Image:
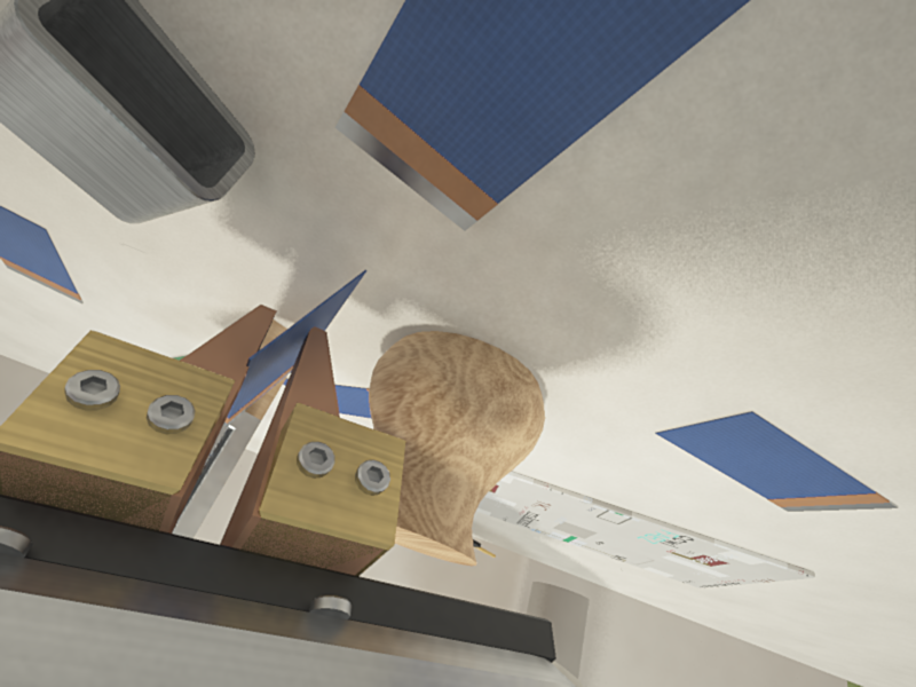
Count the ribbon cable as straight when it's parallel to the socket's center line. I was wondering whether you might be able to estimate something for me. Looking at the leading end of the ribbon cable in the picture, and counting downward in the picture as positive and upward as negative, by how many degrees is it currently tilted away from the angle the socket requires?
+9.3°
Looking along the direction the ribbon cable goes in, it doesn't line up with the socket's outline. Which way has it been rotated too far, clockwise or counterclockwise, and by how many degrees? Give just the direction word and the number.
clockwise 19.2
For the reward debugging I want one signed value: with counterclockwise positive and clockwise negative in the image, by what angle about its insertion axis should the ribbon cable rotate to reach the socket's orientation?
19.2°
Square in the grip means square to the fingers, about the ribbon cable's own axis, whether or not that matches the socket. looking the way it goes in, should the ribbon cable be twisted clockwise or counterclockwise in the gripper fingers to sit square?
counterclockwise
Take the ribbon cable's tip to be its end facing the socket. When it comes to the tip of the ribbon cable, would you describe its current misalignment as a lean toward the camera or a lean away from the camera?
Away
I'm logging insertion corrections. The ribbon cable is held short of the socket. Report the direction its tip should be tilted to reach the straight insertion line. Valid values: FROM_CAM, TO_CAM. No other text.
TO_CAM
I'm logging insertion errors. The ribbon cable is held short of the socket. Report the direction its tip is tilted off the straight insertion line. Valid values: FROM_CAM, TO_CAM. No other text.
FROM_CAM
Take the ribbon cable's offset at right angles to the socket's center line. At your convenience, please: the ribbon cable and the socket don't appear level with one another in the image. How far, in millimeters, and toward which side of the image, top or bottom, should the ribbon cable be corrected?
Toward the bottom, 22 mm
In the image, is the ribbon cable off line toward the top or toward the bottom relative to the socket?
Toward the top
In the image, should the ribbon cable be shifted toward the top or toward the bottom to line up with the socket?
Toward the bottom
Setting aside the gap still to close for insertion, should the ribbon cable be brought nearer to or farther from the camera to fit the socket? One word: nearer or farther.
nearer
